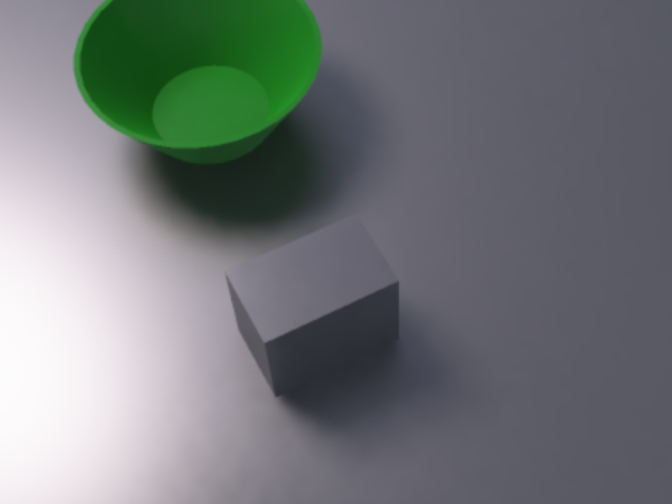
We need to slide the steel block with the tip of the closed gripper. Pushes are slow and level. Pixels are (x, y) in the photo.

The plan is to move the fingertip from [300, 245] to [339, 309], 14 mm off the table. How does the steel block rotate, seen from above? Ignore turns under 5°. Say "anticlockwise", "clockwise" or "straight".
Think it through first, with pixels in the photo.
In the photo, it goes mostly down.
The center of mass is at [315, 306]. Projected to the push's height, it's at [317, 321].
The push's line passes right of the center of mass.
Pushing down, right of the center of mass, turns it clockwise.
Answer: clockwise
